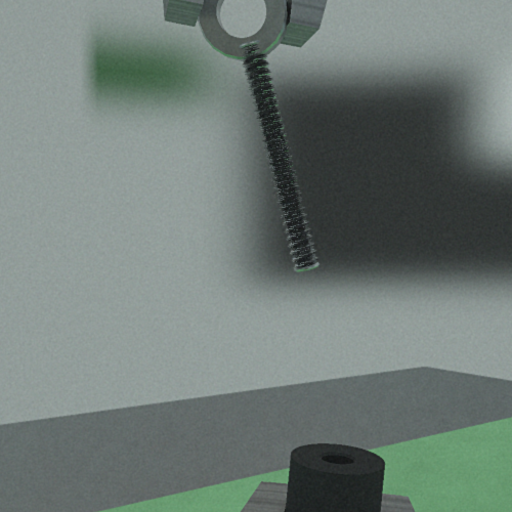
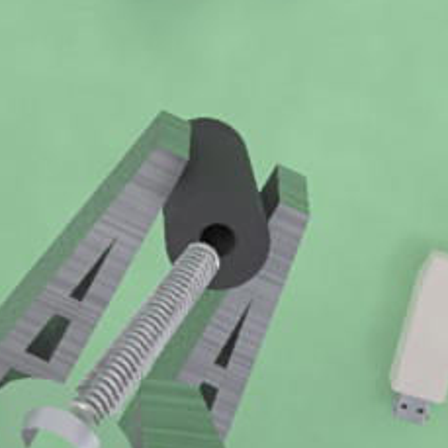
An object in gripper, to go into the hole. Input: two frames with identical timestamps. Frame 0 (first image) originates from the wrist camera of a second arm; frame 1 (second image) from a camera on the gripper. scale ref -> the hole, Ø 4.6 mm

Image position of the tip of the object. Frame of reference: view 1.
(307, 268)
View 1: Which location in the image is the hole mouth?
(337, 457)
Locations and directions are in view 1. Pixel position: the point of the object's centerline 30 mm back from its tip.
(257, 69)
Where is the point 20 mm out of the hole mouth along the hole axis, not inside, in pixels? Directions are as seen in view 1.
(351, 316)
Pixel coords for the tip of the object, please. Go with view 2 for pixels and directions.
(202, 259)
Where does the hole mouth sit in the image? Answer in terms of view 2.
(217, 241)
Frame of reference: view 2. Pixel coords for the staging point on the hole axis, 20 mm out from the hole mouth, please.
(230, 317)
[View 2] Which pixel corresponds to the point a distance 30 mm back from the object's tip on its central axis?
(94, 402)
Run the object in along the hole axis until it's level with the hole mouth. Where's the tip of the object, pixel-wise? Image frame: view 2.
(189, 169)
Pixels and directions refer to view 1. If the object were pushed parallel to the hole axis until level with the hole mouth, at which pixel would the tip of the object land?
(290, 438)
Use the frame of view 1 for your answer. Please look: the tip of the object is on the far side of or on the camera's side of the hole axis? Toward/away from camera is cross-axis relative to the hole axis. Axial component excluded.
far side
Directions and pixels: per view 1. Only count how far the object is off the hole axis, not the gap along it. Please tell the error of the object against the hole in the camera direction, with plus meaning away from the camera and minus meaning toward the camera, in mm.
+7.3 mm
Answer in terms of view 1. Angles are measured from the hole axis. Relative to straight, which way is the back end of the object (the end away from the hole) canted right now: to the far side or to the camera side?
Camera side
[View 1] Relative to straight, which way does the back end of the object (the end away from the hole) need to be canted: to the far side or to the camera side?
Far side
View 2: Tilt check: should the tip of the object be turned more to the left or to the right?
left
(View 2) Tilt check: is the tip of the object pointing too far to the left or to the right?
right
